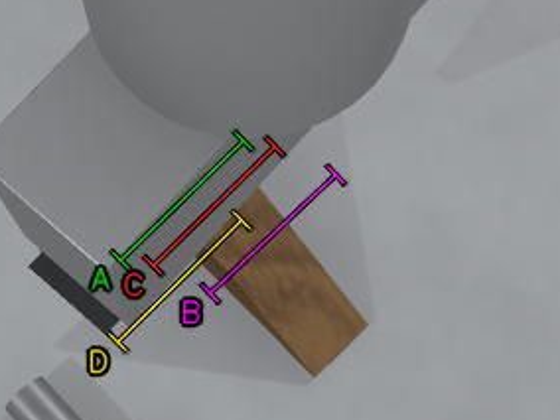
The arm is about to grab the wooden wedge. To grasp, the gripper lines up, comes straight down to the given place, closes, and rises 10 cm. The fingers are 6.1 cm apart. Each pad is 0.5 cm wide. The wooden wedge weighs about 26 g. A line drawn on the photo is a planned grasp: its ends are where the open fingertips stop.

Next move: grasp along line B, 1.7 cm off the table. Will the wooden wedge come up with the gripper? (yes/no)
yes
